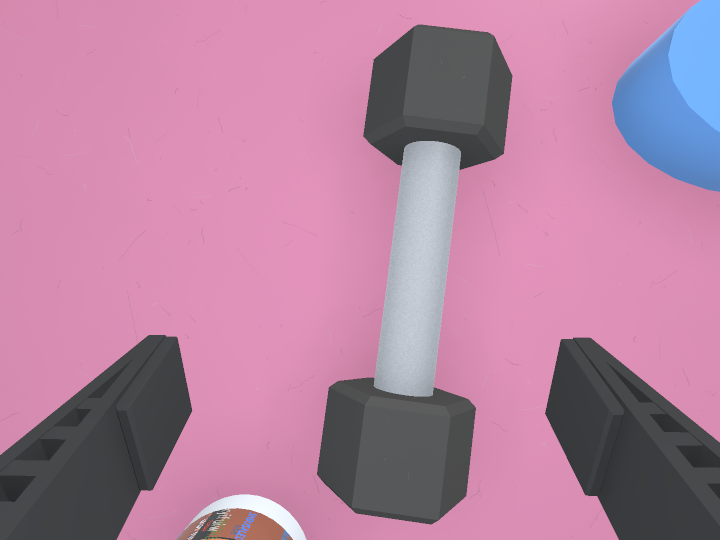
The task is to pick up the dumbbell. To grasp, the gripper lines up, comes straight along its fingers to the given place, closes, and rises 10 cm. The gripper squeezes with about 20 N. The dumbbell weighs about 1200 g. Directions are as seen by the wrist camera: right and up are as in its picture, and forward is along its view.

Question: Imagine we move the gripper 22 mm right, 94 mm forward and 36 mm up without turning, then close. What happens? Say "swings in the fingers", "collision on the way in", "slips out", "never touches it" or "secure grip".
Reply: slips out
